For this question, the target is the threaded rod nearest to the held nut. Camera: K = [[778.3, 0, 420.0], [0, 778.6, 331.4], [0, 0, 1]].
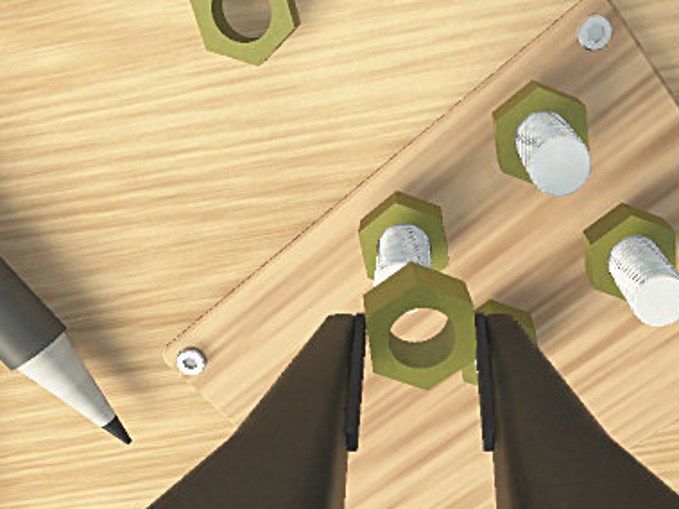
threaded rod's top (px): (402, 288)
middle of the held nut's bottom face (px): (416, 313)
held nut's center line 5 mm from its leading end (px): (420, 328)
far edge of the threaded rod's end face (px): (402, 314)
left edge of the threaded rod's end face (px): (374, 288)
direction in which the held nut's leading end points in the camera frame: [-0.11, -0.47, 0.88]
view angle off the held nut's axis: 27 degrees
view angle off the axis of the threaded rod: 23 degrees
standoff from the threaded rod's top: 9.0 mm
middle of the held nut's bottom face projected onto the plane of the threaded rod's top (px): (416, 291)
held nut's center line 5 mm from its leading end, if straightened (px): (416, 327)
